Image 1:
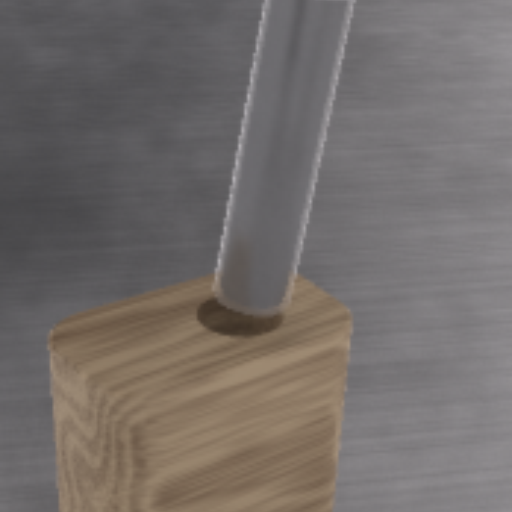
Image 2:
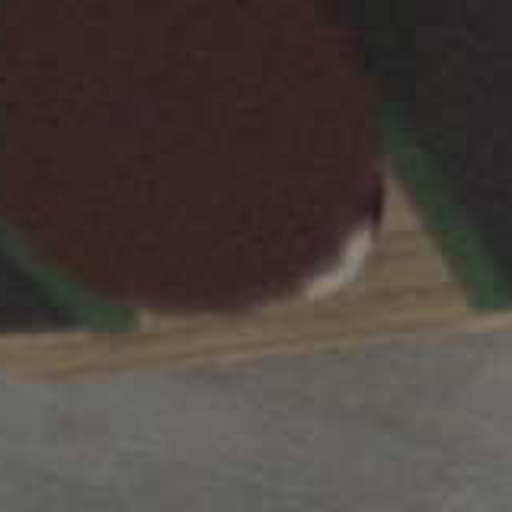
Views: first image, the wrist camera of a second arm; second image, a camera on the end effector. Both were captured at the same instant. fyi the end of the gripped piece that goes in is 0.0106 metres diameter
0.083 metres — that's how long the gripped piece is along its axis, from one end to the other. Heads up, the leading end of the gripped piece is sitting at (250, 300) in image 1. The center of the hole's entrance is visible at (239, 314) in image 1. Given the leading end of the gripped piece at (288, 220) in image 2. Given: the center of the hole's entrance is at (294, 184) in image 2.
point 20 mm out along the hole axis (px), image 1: (245, 180)
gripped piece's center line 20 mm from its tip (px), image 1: (278, 159)
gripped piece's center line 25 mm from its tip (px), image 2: (267, 202)
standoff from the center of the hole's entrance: 3.4 mm
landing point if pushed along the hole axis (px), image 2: (299, 222)
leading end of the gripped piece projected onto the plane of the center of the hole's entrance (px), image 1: (249, 323)

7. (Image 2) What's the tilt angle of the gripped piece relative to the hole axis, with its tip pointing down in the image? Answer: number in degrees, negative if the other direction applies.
1

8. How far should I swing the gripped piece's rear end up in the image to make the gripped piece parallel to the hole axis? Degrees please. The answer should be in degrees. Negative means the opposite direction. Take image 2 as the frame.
-1

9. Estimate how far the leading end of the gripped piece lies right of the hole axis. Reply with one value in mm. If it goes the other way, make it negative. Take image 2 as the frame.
0.1

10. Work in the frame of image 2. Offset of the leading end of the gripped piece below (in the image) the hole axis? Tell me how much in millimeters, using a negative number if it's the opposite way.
2.5

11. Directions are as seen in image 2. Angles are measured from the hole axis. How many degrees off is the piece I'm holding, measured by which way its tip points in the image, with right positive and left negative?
-9°

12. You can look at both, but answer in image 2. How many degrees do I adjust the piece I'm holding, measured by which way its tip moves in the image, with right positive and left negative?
9°
